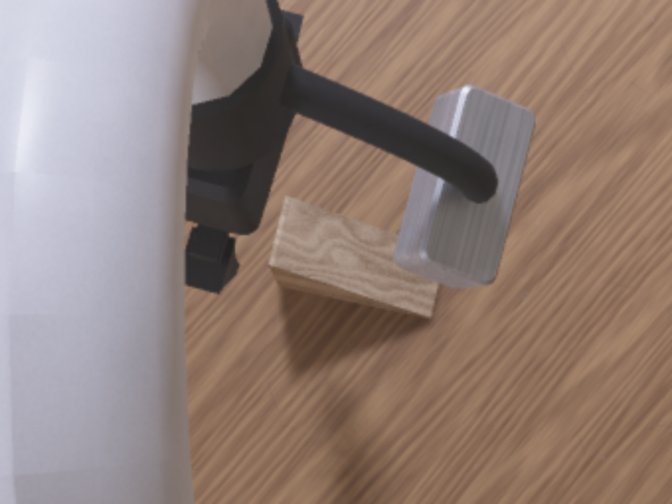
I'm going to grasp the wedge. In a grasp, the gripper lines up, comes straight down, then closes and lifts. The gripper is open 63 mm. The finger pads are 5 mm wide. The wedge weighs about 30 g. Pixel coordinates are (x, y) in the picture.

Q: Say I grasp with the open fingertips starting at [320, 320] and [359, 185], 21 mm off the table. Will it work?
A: Yes
